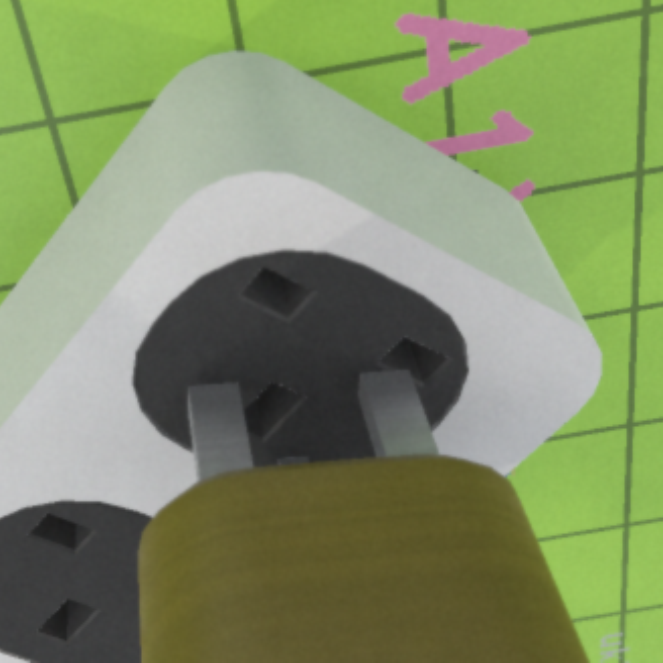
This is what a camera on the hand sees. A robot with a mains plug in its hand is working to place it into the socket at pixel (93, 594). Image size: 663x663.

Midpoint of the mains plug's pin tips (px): (293, 436)
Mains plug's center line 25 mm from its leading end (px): (335, 619)
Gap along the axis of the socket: 1 mm
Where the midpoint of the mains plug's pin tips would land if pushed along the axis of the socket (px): (293, 432)
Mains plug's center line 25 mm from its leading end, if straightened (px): (326, 617)

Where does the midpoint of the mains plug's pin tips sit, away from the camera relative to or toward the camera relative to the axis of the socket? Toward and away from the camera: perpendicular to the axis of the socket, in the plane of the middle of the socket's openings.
Toward

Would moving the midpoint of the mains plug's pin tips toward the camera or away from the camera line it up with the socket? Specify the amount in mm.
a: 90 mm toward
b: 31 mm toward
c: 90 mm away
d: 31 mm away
d

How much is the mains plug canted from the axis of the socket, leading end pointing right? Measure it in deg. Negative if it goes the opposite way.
-2

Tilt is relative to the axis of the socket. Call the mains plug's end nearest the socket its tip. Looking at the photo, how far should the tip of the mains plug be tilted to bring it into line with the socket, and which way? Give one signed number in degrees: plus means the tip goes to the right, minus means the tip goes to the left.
2°

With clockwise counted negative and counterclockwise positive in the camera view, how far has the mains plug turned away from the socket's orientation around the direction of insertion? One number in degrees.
+34°
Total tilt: 3°
